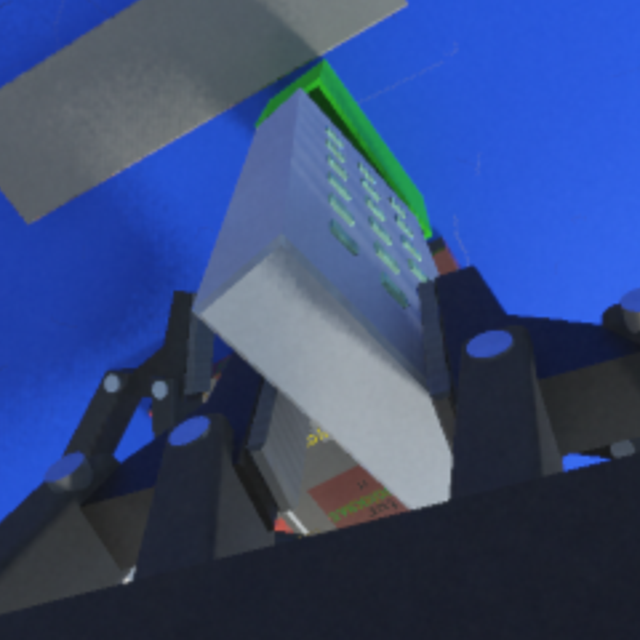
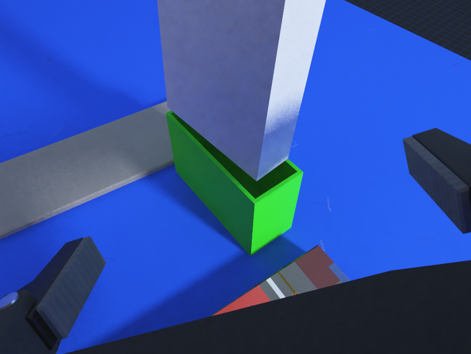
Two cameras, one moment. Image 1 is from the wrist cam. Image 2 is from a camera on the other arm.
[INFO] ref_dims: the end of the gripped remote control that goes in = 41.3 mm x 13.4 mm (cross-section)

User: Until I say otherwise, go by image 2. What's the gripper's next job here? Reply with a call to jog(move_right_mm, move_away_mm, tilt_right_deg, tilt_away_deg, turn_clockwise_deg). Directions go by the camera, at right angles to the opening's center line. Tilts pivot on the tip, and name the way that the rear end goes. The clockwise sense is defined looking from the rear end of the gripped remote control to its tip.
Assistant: jog(1.7, -2.4, -3, -1, 5)
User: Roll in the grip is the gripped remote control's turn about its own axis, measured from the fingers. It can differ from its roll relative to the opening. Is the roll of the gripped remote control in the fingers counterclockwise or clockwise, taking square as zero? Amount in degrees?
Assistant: counterclockwise, 21°
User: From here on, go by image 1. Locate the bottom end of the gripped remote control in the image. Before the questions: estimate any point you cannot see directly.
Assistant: [339, 173]
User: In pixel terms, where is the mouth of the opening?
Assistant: [346, 182]
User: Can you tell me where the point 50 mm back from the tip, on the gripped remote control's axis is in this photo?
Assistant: [347, 250]
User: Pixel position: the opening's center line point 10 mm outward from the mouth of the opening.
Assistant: [345, 195]
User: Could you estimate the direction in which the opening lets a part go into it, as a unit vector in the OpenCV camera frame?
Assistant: [0.01, -0.41, 0.91]
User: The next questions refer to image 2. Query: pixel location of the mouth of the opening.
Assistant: [230, 140]
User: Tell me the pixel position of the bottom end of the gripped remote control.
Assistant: [224, 133]
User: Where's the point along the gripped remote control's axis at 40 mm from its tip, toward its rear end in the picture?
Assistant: [231, 11]
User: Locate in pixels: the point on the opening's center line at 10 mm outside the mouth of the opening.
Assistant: [229, 116]
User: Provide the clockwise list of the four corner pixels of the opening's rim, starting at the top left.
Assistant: [170, 113], [210, 94], [297, 171], [255, 198]
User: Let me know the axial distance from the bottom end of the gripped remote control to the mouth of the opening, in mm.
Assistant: 0.9 mm
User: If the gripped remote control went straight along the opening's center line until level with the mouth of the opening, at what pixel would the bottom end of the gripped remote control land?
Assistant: [224, 135]
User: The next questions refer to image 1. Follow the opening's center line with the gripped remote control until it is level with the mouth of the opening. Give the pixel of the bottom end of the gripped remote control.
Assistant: [339, 172]
